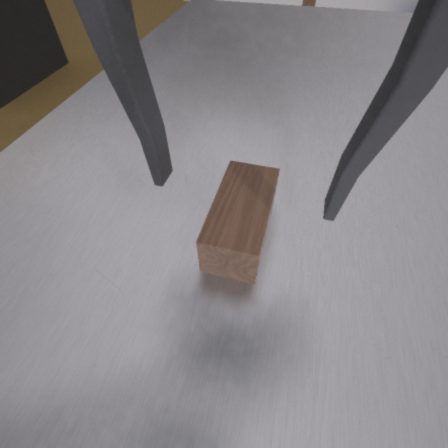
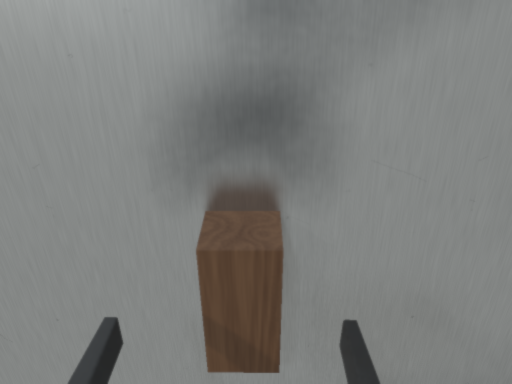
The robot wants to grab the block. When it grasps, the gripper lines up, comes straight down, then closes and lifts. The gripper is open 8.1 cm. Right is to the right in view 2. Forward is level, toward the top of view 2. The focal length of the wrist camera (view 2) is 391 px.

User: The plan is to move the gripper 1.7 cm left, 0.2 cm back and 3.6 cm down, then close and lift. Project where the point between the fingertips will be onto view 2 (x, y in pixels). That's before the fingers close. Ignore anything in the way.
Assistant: (199, 272)

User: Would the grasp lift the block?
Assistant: Yes.
